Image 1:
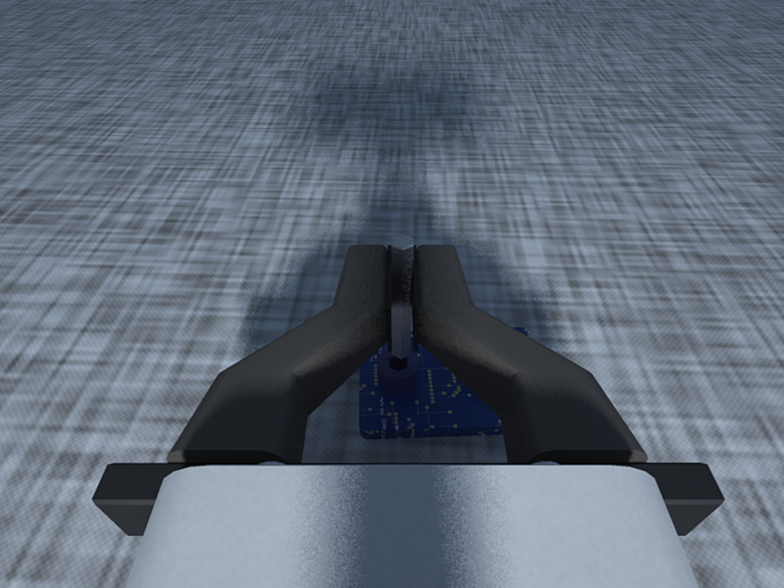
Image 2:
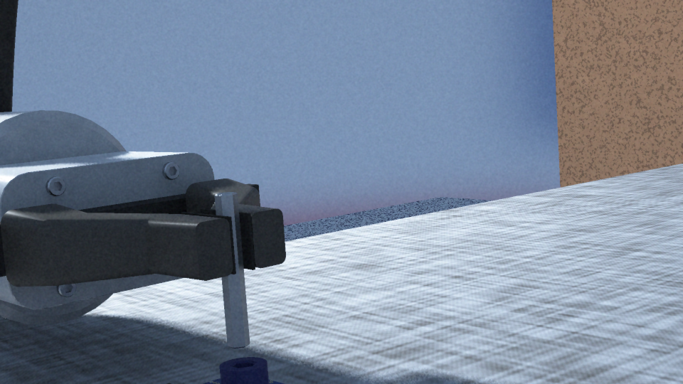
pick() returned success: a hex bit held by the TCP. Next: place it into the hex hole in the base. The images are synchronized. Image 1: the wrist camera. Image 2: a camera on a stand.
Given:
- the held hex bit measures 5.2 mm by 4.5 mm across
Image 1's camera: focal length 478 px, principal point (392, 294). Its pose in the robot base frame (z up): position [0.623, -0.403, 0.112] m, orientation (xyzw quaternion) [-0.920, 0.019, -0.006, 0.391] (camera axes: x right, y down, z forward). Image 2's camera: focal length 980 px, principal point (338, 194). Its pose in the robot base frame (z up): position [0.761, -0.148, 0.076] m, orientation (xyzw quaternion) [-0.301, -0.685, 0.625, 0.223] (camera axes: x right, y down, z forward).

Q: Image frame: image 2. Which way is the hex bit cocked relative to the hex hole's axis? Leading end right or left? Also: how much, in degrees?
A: 0 degrees
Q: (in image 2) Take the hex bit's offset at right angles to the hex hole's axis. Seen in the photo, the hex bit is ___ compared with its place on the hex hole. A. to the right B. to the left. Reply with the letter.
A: B
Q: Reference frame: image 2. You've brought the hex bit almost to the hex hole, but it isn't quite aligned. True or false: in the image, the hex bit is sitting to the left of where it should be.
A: True
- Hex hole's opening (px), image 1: (398, 361)
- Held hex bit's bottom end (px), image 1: (400, 351)
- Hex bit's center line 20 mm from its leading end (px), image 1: (401, 295)
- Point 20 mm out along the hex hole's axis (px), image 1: (398, 308)
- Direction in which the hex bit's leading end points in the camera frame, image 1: [0.00, 0.72, 0.69]
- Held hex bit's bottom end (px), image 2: (238, 345)
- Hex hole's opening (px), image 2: (243, 364)
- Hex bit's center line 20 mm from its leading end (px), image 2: (231, 260)
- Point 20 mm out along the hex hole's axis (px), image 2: (236, 279)
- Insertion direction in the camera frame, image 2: [0.07, 0.99, 0.12]
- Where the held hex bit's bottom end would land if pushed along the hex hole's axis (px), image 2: (240, 364)
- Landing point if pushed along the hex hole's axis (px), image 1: (400, 362)
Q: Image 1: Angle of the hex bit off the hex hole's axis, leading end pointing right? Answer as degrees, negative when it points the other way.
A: 0
